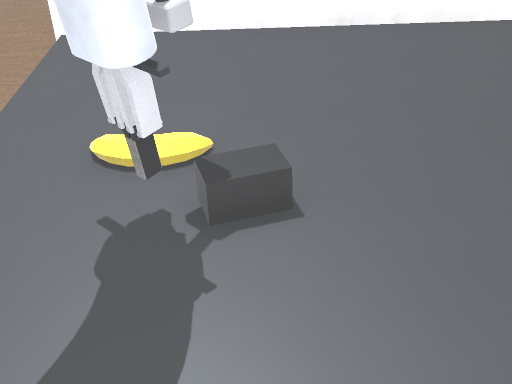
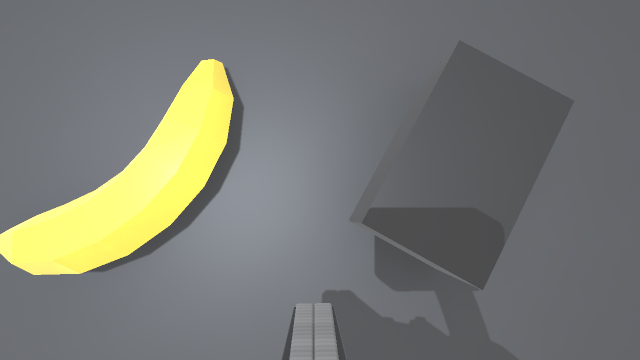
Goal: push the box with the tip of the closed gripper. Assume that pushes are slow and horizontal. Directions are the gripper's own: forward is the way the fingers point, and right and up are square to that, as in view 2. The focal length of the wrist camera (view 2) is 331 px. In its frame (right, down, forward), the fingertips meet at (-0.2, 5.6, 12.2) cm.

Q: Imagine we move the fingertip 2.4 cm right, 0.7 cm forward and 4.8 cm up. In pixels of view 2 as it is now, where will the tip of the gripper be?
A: (375, 198)

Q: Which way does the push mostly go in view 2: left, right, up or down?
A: up

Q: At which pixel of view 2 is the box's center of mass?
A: (446, 168)

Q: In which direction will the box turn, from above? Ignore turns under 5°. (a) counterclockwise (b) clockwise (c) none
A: b
